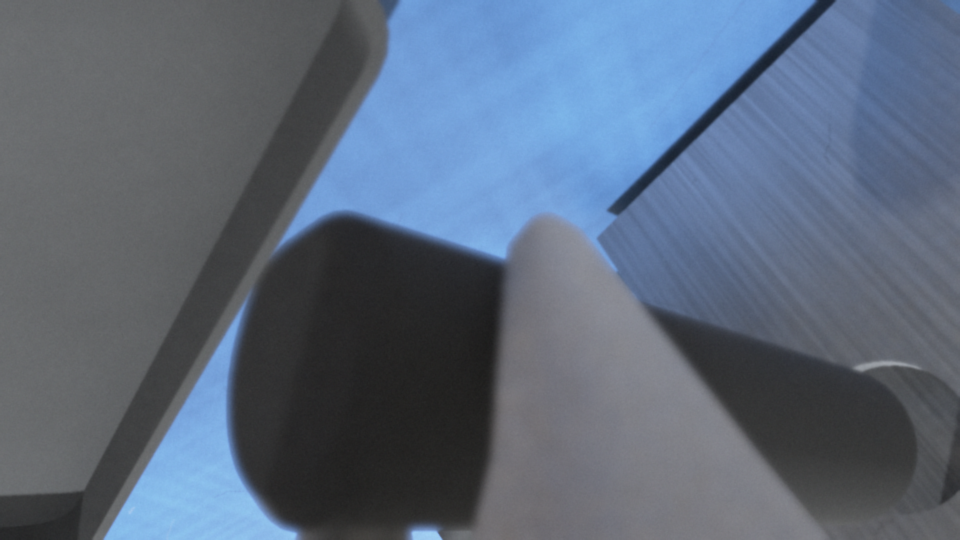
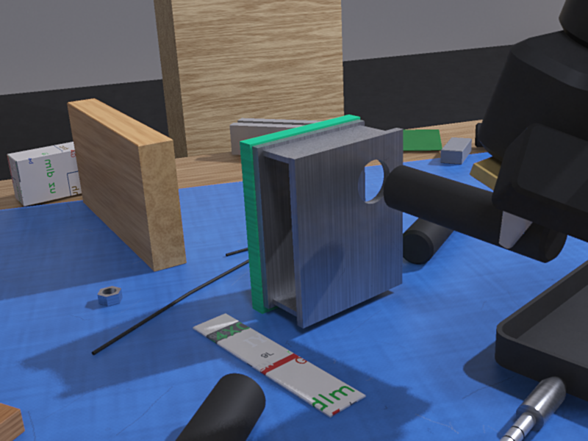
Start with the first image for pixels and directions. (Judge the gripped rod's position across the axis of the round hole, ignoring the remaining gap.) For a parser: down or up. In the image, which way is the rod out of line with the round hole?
down
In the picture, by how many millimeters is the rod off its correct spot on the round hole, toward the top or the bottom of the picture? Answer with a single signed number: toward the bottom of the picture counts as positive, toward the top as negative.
+2.5 mm
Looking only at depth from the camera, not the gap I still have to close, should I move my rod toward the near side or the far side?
Toward the near side.
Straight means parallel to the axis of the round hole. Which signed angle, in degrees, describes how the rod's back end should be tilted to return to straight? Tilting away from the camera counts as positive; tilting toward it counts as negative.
-5°
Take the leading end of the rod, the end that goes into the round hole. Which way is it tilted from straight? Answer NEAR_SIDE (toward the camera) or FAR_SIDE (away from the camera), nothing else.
NEAR_SIDE
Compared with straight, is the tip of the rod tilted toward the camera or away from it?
The tip is tilted 5° toward the camera.
